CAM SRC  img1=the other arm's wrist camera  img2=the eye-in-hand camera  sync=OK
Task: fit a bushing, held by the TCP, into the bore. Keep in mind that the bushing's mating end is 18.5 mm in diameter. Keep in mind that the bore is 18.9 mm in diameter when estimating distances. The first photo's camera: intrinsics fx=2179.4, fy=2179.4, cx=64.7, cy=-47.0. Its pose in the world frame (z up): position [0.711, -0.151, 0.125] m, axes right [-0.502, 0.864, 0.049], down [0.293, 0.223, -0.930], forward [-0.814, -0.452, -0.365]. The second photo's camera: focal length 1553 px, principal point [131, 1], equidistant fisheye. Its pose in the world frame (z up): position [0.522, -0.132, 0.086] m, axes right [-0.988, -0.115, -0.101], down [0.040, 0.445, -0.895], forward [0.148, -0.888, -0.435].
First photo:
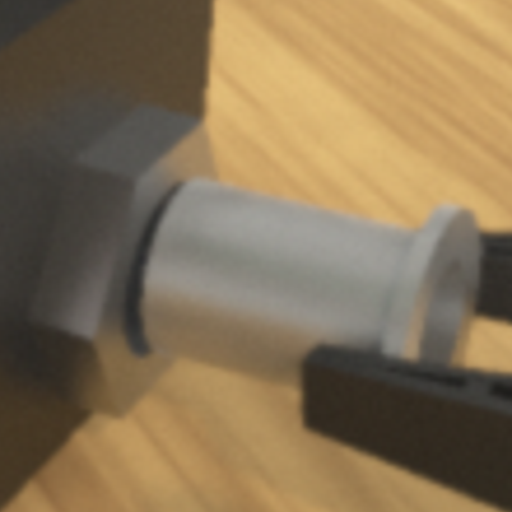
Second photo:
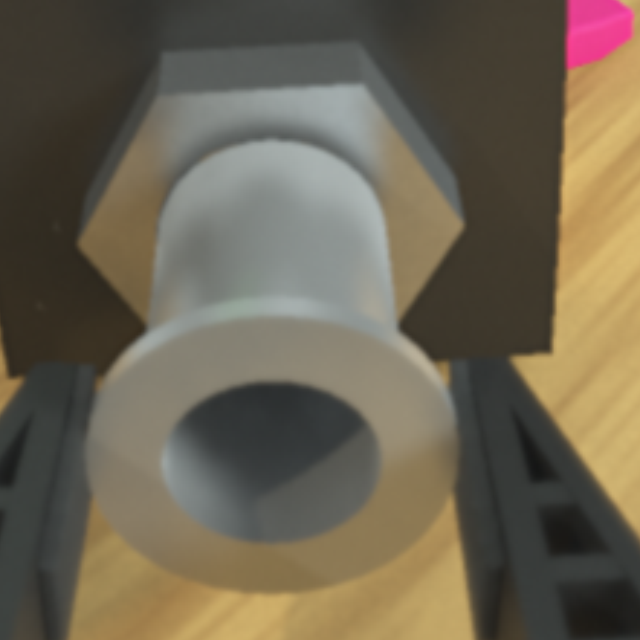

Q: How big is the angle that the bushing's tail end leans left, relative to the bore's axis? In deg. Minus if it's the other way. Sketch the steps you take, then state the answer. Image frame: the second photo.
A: Tip at [271, 239]
20 mm back along its center line: [272, 391]
If it were straight, that would be at [271, 399]
The difference has a component of 0.5 px right
At about 14.11 px/mm, that's 0.5 / 14.11 = 0.0 mm
Its tail end leans asin(0.0 / 20) = 0° that way
Answer: 0
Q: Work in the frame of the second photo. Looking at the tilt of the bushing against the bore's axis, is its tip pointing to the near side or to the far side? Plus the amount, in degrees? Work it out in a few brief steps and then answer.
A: If it were straight, the bushing would be seen about 35° from end-on
It's seen about 33° from end-on
Its tail end leans 35 - 33 = 2° to the near side, so its tip points to the far side
Answer: 2° to the far side
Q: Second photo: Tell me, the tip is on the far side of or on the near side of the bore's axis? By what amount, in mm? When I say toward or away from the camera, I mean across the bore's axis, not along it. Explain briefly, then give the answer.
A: The second photo: tip at [271, 239], bore at [270, 236]
The first photo: tip at [181, 265], bore at [163, 269]
Let g be the gap along the axis, d the offset away from the second photo's camera, and s the offset to the right in the second photo
s ≈ 0.2 mm
In the second photo it looks 0.2 mm out along the axis: 0.57 g + 0.82 d = 0.2
In the first photo it looks 1.6 mm out along the axis: 0.94 g + 0.16 d + 0.3 s = 1.6
Solving: g = 1.8 mm, d = -1.0 mm
Answer: 1.0 mm to the near side
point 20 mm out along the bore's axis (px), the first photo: [343, 323]
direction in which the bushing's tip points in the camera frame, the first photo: [-0.89, -0.17, 0.43]
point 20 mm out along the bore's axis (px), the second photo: [269, 393]
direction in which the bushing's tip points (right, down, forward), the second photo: [0.07, -0.41, 0.91]
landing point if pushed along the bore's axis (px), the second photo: [271, 226]
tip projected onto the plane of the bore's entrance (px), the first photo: [165, 260]
